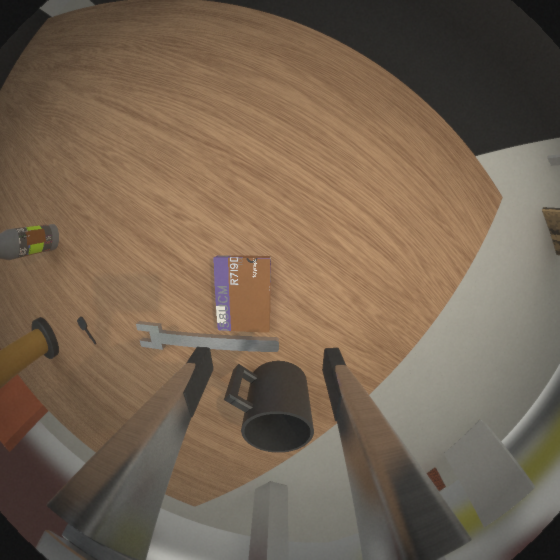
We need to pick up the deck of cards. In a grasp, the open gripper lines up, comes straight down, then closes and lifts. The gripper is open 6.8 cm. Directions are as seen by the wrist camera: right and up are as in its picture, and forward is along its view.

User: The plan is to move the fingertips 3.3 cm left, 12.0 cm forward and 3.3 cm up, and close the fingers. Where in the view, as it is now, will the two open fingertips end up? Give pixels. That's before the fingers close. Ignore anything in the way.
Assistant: [214, 294] and [274, 293]

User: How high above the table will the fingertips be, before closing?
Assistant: 0.5 cm

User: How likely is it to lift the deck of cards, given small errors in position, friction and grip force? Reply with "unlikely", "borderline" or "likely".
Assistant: likely

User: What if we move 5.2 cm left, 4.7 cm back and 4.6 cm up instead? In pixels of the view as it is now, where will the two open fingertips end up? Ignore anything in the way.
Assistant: [87, 286] and [209, 286]

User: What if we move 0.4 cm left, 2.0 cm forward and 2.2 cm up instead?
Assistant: [212, 318] and [312, 318]
